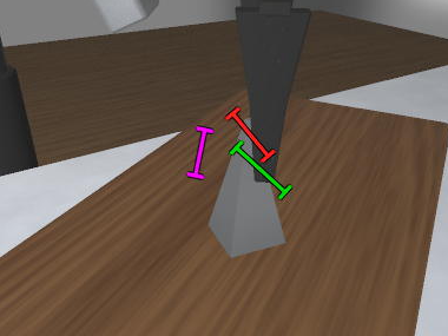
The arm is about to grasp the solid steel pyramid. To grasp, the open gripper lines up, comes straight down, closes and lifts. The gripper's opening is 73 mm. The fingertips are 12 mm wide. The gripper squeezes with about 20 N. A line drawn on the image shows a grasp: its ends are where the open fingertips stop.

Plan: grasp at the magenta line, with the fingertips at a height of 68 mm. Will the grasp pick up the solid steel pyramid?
No.
